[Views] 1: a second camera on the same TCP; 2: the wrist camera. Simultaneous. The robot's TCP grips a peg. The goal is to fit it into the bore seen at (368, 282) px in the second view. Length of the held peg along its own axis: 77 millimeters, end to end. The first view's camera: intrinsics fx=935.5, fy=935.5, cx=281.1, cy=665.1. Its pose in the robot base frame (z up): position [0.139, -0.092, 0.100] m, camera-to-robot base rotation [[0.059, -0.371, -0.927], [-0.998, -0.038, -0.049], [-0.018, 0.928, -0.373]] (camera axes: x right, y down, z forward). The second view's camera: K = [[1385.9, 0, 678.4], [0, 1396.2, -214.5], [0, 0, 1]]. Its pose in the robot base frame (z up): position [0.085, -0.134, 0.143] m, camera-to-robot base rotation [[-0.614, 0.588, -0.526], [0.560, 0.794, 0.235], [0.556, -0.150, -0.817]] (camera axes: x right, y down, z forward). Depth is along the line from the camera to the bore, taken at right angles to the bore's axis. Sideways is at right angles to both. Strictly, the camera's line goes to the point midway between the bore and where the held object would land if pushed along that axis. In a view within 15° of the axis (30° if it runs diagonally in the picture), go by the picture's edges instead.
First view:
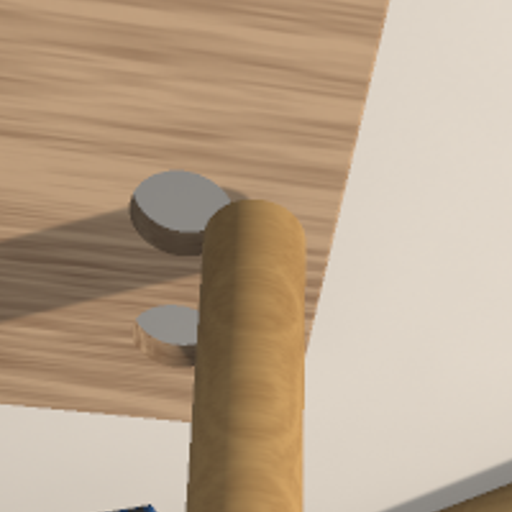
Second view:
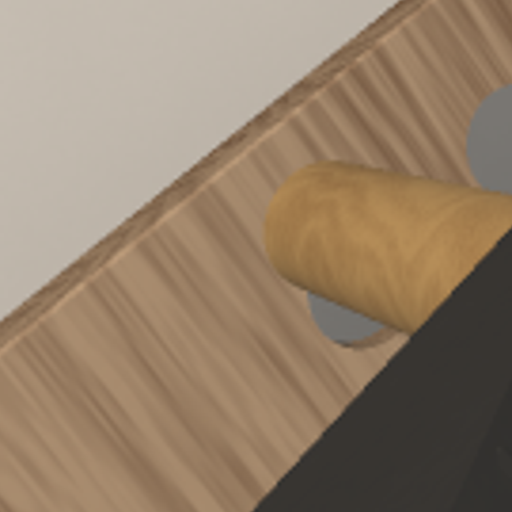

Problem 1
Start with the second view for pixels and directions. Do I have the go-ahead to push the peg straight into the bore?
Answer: Not yet. Shift the peg 0.0033 m toward the bottom of the picture and 0.0072 m to the far side. Then guide it straight in.
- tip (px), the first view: (254, 241)
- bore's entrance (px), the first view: (182, 215)
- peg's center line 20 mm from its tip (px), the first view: (248, 393)
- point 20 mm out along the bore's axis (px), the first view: (171, 364)
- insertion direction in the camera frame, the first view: [0.02, -0.93, 0.37]
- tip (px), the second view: (325, 224)
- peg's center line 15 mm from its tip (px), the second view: (391, 245)
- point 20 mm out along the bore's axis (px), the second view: (462, 317)
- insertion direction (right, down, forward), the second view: [-0.56, 0.15, 0.82]
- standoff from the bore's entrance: 0.0033 m
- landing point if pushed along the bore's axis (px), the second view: (312, 220)
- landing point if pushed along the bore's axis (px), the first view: (255, 218)
